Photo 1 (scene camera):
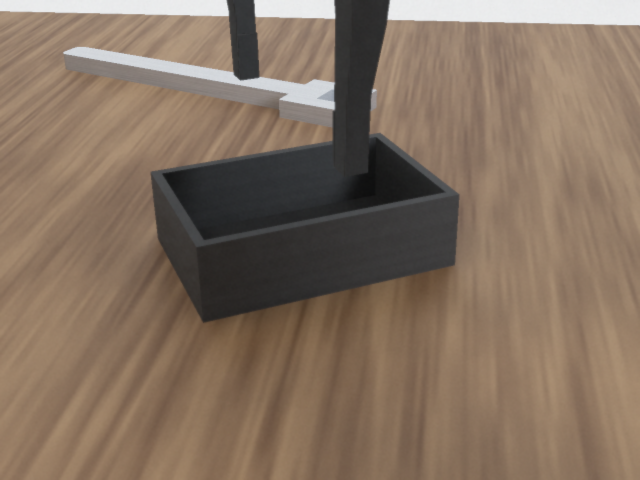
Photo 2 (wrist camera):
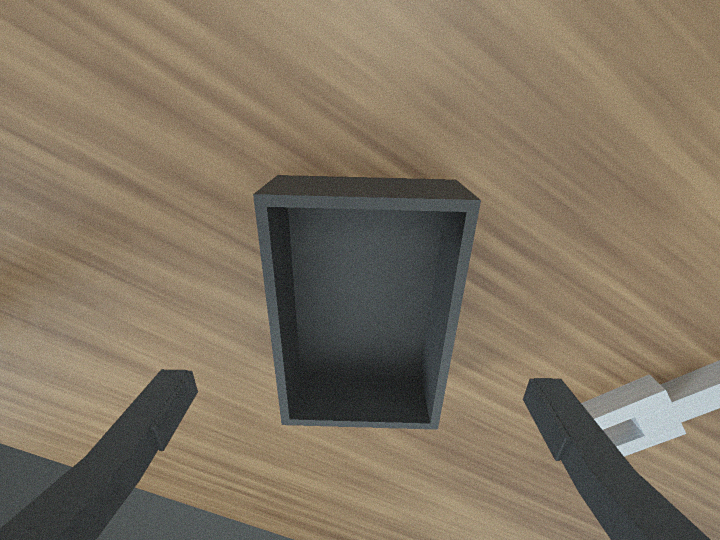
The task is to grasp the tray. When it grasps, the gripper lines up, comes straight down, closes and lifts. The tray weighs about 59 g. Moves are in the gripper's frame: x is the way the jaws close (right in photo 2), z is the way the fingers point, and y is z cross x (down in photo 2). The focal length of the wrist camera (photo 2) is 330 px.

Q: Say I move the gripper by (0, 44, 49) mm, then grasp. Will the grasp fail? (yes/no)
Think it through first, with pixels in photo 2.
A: Open fingertips: (257, 373) and (461, 378)
Their height above the table: 13 mm
Way in: clear.
The fingers overlap it by 20 mm from their tips.
Width at the pads: 73 mm
Once gripped, the pads press on it head-on.
Weight: about 59 g
Center of mass: (363, 305), 41 mm horizontally from the middle of where it's gripped
The pads can hold that.
Answer: no
